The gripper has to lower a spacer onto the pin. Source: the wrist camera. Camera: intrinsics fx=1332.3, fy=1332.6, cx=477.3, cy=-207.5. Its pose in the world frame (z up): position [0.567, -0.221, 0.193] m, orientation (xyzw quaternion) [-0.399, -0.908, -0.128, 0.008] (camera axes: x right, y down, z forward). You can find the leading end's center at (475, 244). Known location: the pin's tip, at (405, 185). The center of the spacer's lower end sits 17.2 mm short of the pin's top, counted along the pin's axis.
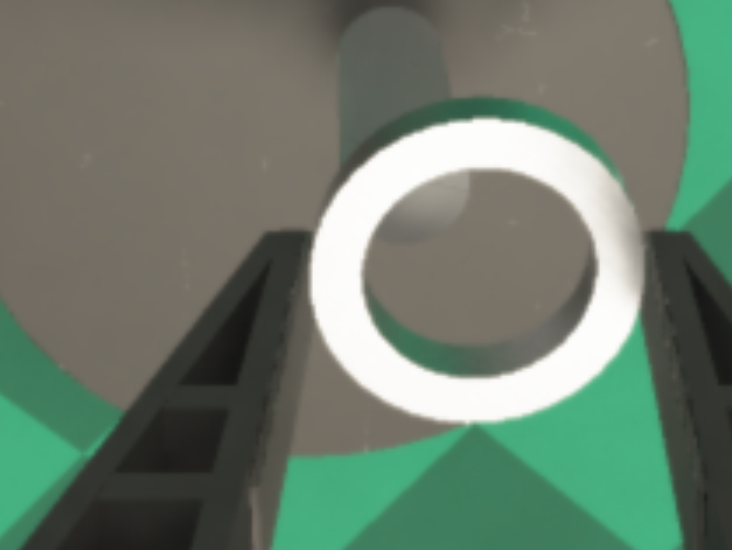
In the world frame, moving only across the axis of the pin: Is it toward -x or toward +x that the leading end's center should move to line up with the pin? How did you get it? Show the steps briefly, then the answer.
Move to the right ≈ -7.1 mm, along [-0.78, 0.62, 0.00]
Move further from the camera ≈ 0.9 mm, along [0.62, 0.78, 0.00]
x: -7.1 × -0.78 + 0.9 × 0.62 = 6.1 mm
Answer: +x
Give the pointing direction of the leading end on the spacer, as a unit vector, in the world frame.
[-0.03, 0.04, -1.00]
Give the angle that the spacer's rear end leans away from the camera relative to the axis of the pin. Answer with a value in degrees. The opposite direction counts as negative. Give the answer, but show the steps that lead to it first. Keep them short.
If it were straight, the spacer would be seen about 32° from end-on
It's seen about 32° from end-on
Its rear end leans 32 - 32 = 0°
Answer: 0
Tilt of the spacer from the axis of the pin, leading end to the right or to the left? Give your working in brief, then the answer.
Leading end at (475, 244)
10 mm back along its center line: (482, 295)
If it were straight, that would be at (486, 296)
The difference has a component of 4.3 px to the left
At about 9.43 px/mm, that's 4.3 / 9.43 = 0.5 mm
Its rear end leans asin(0.5 / 10) = 3° that way, so its leading end points to the right
Answer: Right
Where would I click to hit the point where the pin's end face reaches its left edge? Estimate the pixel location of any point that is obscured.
(342, 197)
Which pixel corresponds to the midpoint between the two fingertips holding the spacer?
(477, 272)
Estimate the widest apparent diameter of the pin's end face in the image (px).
129
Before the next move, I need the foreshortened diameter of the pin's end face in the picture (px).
115
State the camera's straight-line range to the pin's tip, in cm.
17.5 cm
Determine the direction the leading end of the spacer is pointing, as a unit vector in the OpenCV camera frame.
[-0.07, -0.22, 0.97]
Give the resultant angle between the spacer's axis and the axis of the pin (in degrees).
3
